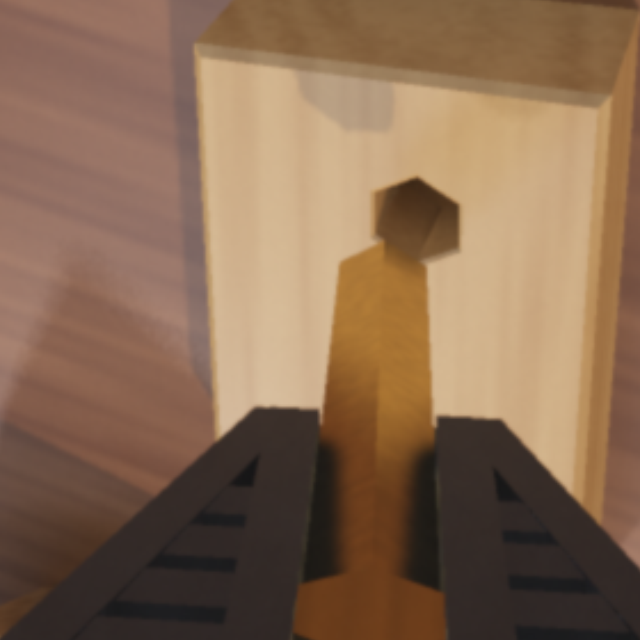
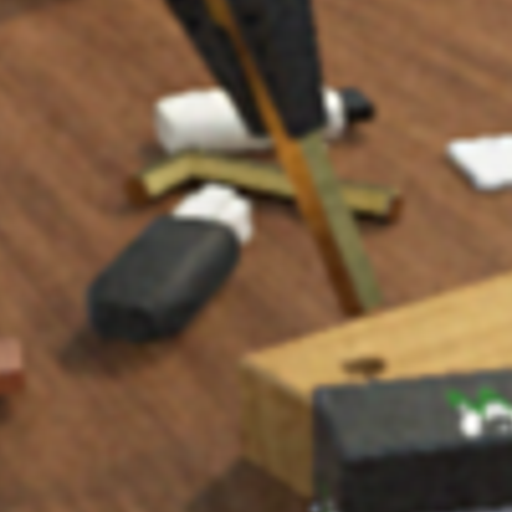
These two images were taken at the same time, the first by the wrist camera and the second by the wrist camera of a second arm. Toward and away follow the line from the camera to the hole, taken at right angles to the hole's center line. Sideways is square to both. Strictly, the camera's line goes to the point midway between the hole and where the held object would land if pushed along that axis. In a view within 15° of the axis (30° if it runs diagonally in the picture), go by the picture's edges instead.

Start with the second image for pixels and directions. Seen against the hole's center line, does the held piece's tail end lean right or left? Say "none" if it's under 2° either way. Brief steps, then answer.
Leading end at [364, 308]
20 mm back along its center line: [316, 186]
If it were straight, that would be at [362, 181]
The difference has a component of 46.7 px left
At about 6.93 px/mm, that's 46.7 / 6.93 = 6.7 mm
Its tail end leans asin(6.7 / 20) = 20° that way, so its leading end points right
Answer: Left

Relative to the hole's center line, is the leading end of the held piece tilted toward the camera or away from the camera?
Toward

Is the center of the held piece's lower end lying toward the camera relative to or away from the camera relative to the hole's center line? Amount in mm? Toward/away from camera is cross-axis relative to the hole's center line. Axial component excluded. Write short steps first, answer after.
The second image: leading end at [364, 308], hole at [364, 365]
The first image: leading end at [382, 285], hole at [415, 221]
Let g be the gap along the axis, d the offset away from the second image's camera, and s the offset to the right in the second image
s ≈ 0.1 mm
In the second image it looks 8.5 mm out along the axis: 0.9 g + 0.43 d = 8.5
In the first image it looks -0.1 mm across the axis (right is positive): 0.97 d - 0.26 s = -0.1
Solving: g = 9.5 mm, d = -0.1 mm
Answer: Toward, 0.1 mm

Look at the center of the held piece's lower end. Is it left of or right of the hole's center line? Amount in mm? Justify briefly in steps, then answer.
Leading end at [364, 308], hole at [364, 365]
Gap along the axis ≈ 9.4 mm
Pushed straight in, it lands at [364, 366]
Its miss has a component of 0.4 px right
Scale that way ≈ 6.69 px/mm
Offset = 0.4 / 6.69 = 0.1 mm
Answer: Right, 0.1 mm
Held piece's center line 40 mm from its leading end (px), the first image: [371, 568]
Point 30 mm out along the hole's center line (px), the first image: [295, 462]
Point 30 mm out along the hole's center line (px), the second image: [362, 177]
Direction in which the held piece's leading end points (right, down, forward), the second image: [0.34, 0.89, 0.31]
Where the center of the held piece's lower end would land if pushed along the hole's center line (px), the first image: [414, 221]

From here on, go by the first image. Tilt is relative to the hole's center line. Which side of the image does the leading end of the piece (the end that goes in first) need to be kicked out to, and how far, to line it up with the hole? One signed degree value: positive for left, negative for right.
-8°

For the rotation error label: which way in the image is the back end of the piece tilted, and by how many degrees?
Right, 8°

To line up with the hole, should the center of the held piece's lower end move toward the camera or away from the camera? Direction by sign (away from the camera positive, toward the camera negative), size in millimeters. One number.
0.0

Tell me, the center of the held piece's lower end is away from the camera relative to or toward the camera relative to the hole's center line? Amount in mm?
0.0 mm
